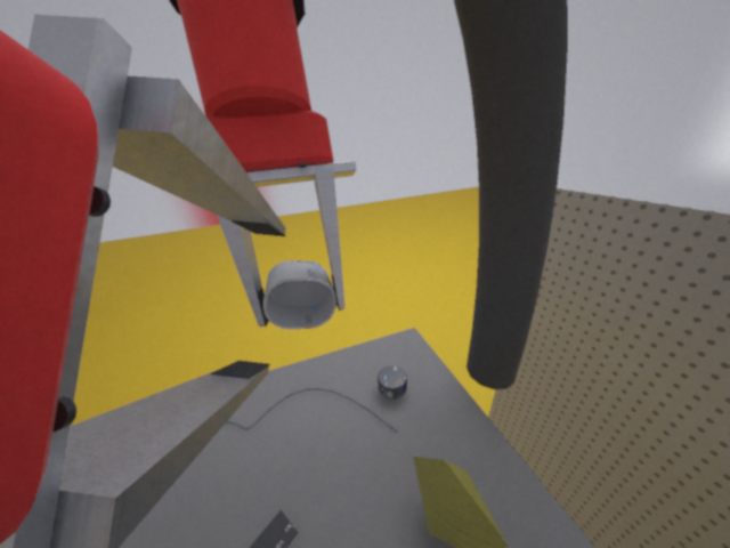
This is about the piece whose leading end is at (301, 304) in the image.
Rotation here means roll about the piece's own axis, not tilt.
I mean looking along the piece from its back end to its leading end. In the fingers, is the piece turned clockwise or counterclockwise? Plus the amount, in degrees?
Counterclockwise, 13.4°
